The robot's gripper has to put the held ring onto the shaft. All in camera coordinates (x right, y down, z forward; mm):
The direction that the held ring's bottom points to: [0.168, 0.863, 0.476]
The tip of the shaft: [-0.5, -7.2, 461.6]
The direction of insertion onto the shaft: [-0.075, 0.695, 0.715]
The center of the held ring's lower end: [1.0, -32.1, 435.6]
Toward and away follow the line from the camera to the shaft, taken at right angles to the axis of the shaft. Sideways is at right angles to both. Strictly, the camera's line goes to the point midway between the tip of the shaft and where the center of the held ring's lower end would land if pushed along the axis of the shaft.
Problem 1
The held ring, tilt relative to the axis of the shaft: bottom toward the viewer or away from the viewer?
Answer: toward

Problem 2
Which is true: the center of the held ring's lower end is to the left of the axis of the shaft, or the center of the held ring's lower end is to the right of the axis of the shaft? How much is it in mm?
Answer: left, 1 mm

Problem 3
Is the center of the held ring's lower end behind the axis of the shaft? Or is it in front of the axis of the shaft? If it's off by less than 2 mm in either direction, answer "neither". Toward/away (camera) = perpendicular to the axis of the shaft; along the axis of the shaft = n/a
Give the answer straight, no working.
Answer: neither

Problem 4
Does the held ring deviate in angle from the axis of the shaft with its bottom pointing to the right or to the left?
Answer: right
